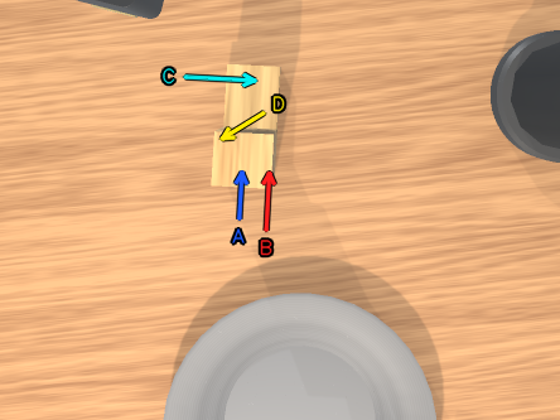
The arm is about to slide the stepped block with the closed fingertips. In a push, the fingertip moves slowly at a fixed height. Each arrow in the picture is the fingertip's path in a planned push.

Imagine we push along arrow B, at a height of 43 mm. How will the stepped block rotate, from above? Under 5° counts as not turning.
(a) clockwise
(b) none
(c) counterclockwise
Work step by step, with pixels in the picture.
The push goes from (266, 229) to (269, 173).
In the picture, it goes mostly up.
The center of mass is at (247, 143).
The push's line passes right of the center of mass.
Pushing up, right of the center of mass, turns it counterclockwise.
Answer: c
